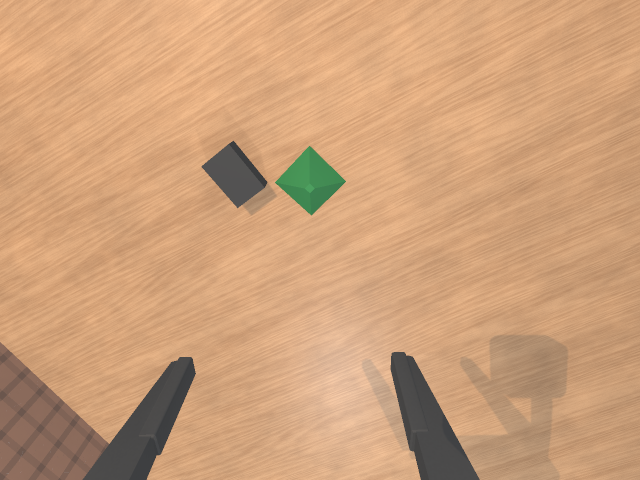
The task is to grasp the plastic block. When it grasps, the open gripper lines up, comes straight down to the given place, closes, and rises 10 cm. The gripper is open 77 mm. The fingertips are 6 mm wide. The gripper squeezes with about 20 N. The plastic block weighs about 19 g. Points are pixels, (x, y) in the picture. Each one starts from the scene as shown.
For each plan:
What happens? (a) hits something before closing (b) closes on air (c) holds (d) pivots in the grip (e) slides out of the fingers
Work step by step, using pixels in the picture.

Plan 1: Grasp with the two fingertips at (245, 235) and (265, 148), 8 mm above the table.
Way in: clear.
The fingers overlap it by 9 mm from their tips.
They meet a corner or a slope.
That's too steep for friction to hold.
Answer: e

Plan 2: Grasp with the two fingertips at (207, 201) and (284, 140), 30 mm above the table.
Way in: clear.
Between the pads: nothing. They close 13 mm short of it.
Answer: b

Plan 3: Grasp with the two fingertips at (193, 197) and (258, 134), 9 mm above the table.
Way in: clear.
The fingers overlap it by 8 mm from their tips.
Width at the pads: 29 mm
Once gripped, the pads press on it head-on.
Weight: about 19 g
Center of mass: (235, 174), 10 mm horizontally from the middle of where it's gripped
The pads can hold that.
Answer: c

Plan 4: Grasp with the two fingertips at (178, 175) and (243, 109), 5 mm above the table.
Way in: clear.
Between the pads: nothing. They close 5 mm to the side of it.
Answer: b

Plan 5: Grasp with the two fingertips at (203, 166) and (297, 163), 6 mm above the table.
Way in: a finger hits the pyramid at (307, 168).
Answer: a
